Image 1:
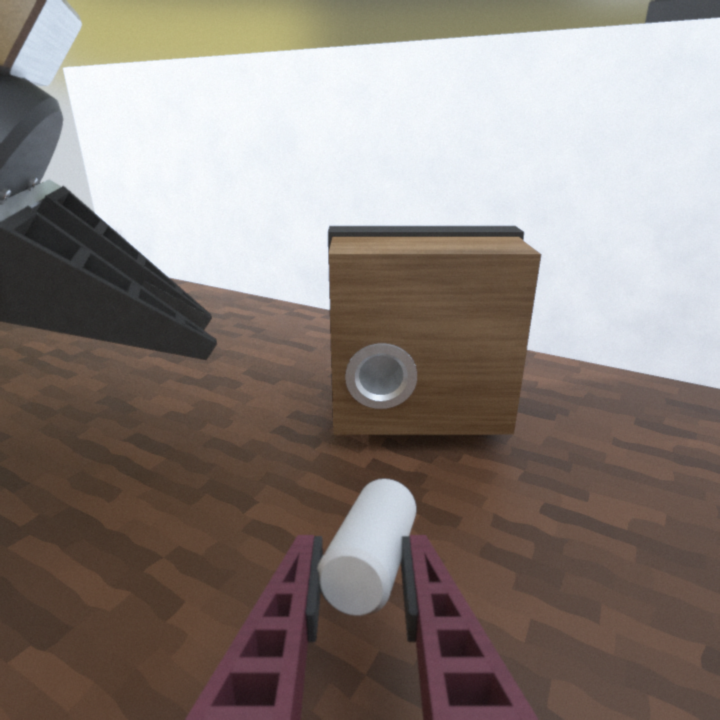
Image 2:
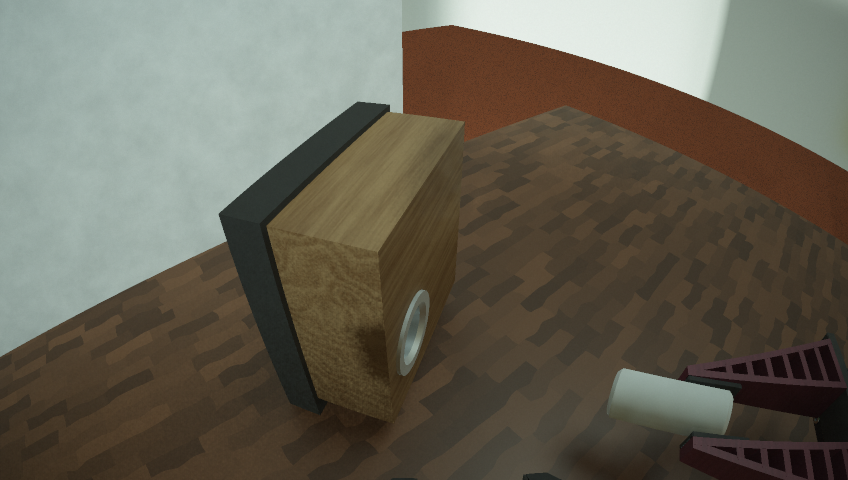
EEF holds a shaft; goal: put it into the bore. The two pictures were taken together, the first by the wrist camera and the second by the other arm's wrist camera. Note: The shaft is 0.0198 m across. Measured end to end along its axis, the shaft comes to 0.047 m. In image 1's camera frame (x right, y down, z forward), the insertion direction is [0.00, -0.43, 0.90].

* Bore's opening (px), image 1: (381, 377)
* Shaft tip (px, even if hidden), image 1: (387, 504)
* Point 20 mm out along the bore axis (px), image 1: (382, 398)
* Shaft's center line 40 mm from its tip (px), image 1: (358, 570)
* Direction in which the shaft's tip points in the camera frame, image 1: [0.25, -0.18, 0.95]
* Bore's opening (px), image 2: (415, 333)
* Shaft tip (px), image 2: (612, 391)
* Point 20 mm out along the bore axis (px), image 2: (466, 346)
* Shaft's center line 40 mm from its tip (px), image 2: (710, 414)
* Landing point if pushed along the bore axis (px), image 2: (415, 346)
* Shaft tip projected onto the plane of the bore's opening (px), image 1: (380, 392)

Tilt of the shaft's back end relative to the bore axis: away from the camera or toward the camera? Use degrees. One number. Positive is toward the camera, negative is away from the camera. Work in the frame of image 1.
16

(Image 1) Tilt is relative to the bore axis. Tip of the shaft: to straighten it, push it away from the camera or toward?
Toward

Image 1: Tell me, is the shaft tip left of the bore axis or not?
Yes

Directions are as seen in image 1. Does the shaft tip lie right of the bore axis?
No

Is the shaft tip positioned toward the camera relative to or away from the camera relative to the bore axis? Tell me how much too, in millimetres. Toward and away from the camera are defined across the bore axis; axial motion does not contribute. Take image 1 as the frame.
Away, 7.8 mm

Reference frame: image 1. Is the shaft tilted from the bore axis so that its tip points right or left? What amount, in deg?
Right, 13°

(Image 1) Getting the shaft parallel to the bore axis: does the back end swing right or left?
Right

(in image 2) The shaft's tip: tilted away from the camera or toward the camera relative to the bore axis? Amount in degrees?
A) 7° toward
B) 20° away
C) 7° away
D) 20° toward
B

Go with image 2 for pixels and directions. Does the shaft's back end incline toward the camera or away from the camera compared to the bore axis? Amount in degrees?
Toward, 20°

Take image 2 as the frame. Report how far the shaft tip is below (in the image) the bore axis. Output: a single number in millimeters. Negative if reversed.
5.0

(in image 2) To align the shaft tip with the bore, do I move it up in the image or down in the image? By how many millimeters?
Up, 5.0 mm
